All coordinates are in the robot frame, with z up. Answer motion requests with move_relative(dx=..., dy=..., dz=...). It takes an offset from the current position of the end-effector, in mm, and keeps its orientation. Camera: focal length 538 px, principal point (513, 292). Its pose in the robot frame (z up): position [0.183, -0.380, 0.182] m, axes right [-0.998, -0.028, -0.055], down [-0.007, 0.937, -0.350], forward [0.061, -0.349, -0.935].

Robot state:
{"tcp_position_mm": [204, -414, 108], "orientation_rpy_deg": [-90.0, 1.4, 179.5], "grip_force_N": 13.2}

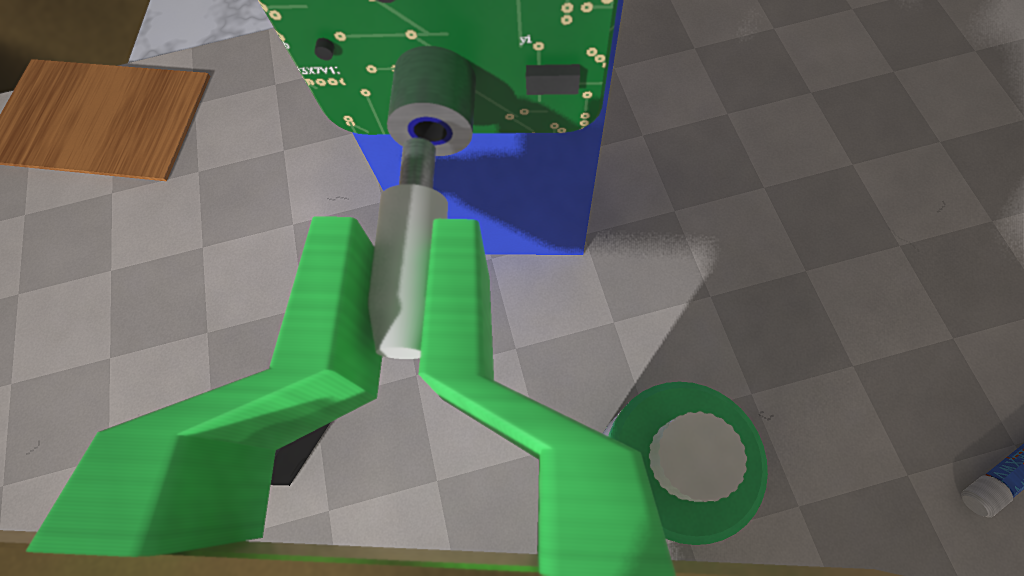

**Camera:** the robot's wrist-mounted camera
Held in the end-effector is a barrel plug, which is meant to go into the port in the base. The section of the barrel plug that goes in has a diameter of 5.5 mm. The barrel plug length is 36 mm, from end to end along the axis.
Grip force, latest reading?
13.2 N
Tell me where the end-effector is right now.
[204, -414, 108]
